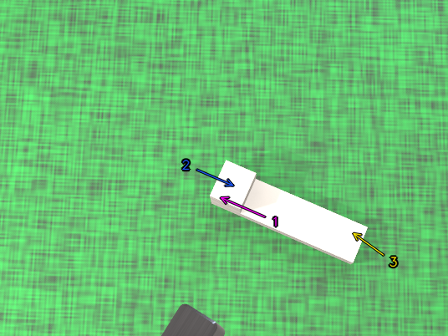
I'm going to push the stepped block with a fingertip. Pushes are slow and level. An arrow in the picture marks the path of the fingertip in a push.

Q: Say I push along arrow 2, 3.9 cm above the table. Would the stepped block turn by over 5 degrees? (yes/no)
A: no
